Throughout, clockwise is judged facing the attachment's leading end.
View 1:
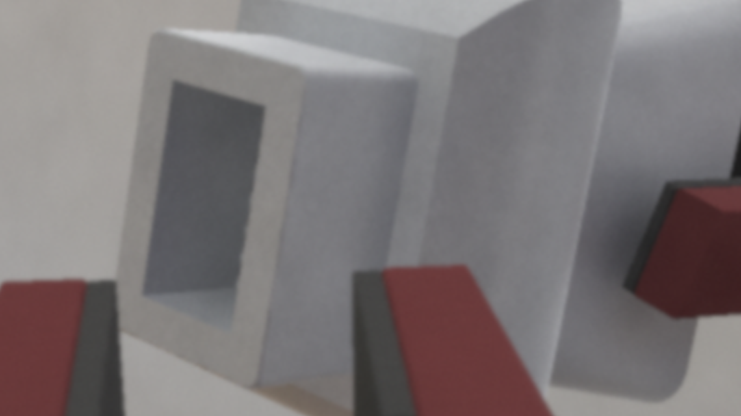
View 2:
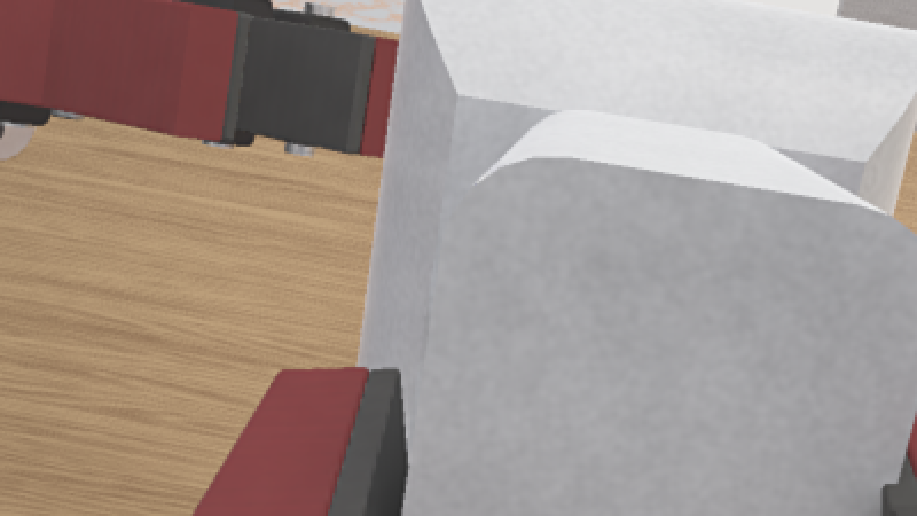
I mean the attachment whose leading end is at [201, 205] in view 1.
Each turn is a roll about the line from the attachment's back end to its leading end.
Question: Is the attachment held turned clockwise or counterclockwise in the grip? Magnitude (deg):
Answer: 12° counterclockwise
